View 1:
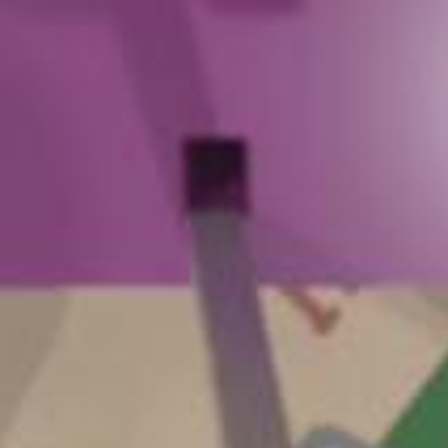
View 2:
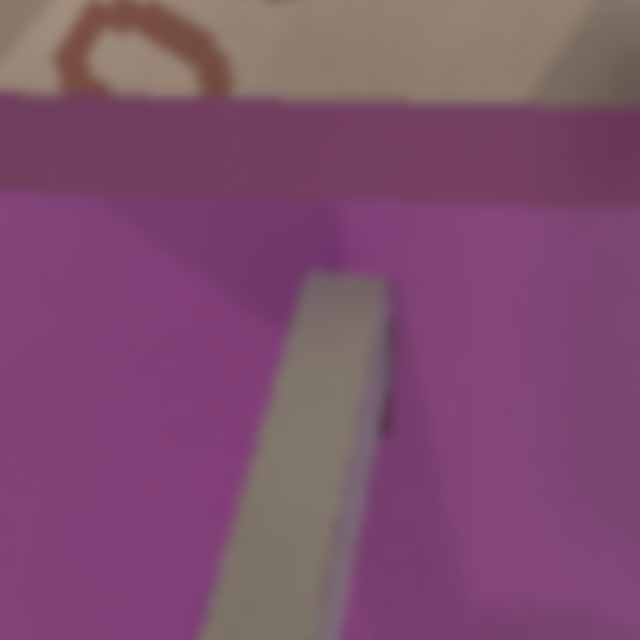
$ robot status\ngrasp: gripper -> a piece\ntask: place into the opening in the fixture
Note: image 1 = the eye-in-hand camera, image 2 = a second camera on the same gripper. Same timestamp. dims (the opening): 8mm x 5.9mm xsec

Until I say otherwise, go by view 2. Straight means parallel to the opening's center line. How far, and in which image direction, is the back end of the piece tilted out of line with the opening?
7° to the left
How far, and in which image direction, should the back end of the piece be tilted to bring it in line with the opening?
7° to the right
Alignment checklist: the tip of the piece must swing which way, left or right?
left
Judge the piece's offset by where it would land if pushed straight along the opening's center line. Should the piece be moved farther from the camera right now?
Yes
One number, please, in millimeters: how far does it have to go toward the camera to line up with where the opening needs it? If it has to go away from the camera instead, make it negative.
-5 mm
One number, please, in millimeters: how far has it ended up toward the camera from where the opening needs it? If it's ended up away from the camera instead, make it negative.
+5 mm
